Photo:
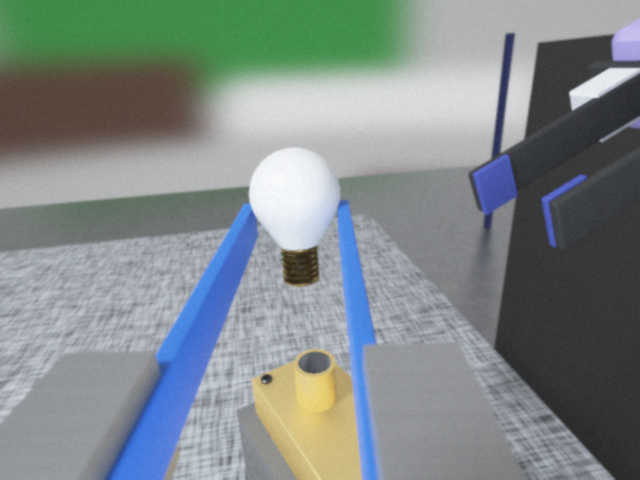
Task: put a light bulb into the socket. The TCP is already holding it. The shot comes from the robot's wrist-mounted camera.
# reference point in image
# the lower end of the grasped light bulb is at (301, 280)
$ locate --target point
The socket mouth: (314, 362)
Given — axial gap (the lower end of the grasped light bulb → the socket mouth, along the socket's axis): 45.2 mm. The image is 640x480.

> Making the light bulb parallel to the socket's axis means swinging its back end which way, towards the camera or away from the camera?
Towards
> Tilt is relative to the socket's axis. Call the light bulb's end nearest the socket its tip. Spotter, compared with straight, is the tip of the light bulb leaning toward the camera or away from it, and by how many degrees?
Toward the camera, 7°
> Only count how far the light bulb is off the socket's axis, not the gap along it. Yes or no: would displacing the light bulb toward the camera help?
No
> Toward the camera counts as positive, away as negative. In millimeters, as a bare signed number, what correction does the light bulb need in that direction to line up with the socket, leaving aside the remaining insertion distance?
-8.9
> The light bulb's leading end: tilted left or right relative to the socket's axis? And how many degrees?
Right, 1°
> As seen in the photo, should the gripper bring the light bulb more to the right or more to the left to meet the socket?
It should bring it more to the right.
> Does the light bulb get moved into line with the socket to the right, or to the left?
right
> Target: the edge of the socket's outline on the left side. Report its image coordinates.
(298, 363)
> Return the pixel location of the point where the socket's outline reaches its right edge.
(331, 361)
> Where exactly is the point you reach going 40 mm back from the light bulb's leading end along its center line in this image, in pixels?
(293, 171)
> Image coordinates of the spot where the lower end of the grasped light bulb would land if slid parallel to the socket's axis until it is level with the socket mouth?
(308, 377)
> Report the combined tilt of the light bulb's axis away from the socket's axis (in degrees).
7°
